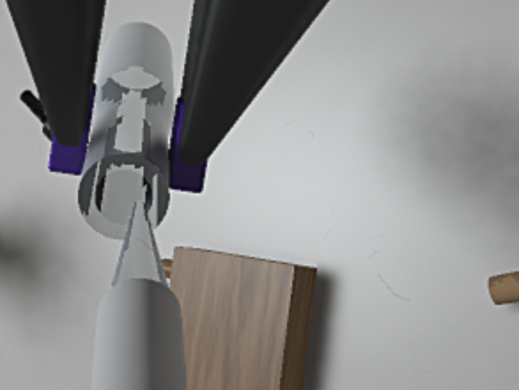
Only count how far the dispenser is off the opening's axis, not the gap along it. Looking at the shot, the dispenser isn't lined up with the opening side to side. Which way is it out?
Right
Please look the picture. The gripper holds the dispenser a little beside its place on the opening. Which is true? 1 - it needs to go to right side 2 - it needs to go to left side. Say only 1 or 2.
2
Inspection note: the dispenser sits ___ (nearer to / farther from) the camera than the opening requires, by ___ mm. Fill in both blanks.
Nearer to, 2.5 mm
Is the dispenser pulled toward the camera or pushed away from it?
pulled
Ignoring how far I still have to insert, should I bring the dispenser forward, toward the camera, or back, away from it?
I should bring it back.
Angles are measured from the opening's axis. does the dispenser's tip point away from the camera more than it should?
no
